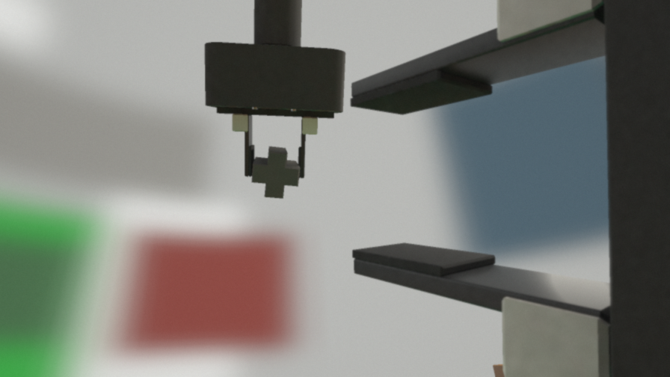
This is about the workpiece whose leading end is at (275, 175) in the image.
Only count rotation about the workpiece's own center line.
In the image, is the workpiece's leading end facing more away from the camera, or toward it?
toward
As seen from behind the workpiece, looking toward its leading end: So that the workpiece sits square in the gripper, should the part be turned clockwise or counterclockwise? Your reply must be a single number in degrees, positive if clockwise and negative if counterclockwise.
4
